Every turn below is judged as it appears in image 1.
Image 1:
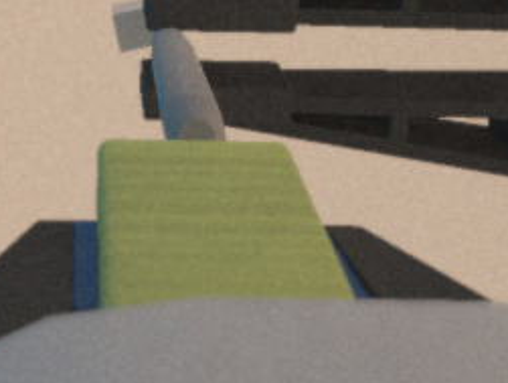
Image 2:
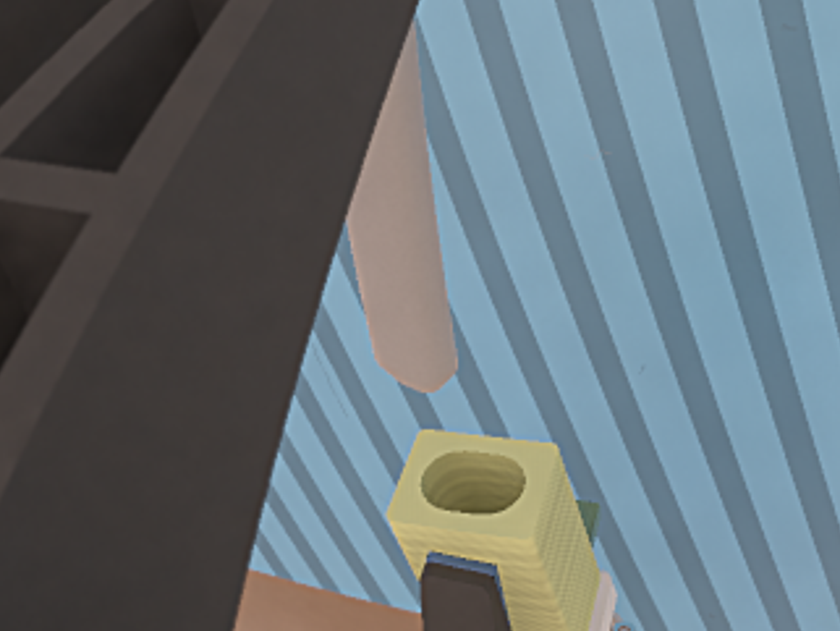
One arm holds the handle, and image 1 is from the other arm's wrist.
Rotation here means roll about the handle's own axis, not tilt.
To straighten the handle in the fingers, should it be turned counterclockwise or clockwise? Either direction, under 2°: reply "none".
Clockwise
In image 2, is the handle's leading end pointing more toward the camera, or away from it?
Away
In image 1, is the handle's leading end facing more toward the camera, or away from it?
Toward
